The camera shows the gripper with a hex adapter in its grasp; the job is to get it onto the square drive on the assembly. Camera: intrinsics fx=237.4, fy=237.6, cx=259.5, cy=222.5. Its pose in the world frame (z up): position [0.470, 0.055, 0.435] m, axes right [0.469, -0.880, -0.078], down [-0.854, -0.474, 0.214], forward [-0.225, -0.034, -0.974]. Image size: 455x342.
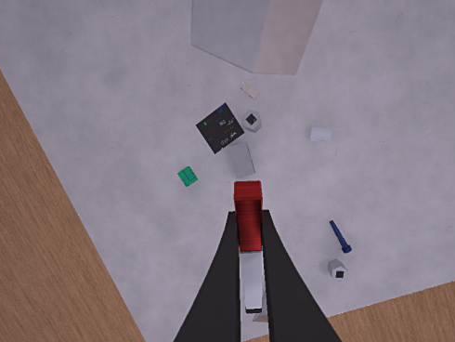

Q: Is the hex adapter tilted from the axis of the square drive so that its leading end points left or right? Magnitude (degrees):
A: 17 deg left
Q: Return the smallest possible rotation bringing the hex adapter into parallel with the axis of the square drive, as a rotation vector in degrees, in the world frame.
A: [-8, -7, 13]
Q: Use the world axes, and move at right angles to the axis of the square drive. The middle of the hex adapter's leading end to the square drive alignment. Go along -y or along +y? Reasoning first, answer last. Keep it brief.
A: Move right ≈ -0.6 mm, along [0.50, -0.86, -0.13]
Move farther from the camera ≈ 5.5 mm, along [0.48, 0.40, -0.78]
y: -0.6 × -0.86 + 5.5 × 0.4 = 2.7 mm
Answer: +y
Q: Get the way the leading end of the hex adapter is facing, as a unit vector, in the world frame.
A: [-0.84, -0.07, -0.54]
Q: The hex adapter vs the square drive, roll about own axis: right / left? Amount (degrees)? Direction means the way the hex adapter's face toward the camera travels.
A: 23 deg left
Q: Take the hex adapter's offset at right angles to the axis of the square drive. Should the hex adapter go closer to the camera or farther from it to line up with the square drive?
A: Farther
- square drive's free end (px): (247, 188)
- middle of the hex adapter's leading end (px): (242, 51)
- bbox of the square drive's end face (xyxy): [235, 180, 260, 197]
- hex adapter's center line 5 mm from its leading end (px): (247, 28)
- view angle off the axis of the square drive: 48 deg
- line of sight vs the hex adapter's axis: 77 deg
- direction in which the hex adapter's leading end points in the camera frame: [-0.29, 0.64, 0.72]
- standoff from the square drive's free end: 53.1 mm
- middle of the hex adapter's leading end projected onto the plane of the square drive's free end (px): (249, 197)
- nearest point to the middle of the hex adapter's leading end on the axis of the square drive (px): (240, 45)
